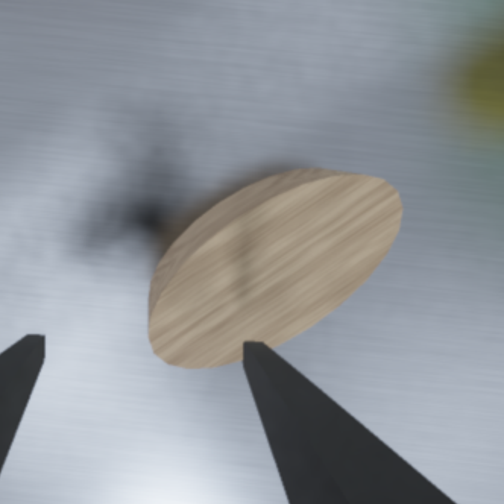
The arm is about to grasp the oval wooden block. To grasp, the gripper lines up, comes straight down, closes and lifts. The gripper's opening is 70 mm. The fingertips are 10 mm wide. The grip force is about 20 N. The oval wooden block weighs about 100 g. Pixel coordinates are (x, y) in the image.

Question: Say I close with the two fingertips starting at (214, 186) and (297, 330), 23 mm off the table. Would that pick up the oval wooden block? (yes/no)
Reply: yes
